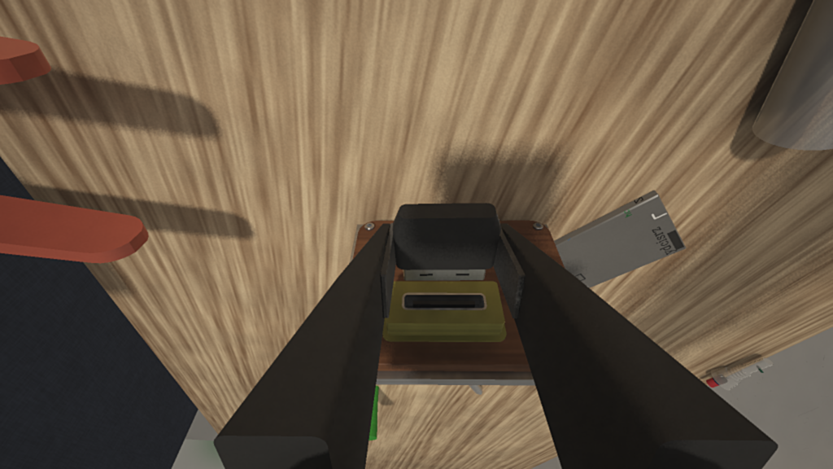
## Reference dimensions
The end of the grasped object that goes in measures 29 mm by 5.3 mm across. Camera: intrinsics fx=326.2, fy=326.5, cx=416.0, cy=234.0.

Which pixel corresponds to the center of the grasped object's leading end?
[443, 275]
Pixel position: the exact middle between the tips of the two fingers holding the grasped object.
[443, 240]
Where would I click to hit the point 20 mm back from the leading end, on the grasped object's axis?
[445, 236]
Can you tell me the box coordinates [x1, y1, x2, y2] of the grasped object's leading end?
[403, 269, 484, 281]
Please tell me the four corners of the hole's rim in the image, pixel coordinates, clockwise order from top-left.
[404, 294], [482, 294], [485, 308], [404, 308]
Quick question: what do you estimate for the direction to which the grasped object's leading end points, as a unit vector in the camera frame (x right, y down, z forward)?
[0.02, 0.72, 0.70]
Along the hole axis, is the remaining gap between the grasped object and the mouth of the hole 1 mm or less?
no
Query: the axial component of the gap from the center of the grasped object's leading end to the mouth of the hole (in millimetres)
8.9
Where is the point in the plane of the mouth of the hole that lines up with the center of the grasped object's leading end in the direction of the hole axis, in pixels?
[442, 289]
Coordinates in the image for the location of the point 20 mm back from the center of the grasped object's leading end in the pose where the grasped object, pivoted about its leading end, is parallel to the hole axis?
[446, 235]
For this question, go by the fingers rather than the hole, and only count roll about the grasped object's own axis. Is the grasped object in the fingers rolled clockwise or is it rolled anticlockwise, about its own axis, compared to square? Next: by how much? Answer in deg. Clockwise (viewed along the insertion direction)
0.0°
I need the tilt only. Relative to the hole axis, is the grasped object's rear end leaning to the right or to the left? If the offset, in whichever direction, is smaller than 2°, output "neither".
neither
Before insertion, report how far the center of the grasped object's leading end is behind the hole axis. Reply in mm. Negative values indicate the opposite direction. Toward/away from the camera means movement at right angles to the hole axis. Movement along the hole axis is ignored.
5.3
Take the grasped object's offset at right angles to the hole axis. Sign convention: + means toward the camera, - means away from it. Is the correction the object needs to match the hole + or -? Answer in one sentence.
The correction is +.
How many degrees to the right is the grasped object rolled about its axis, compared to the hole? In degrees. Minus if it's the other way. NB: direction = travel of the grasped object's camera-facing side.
0.0
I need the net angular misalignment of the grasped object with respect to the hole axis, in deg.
0.7
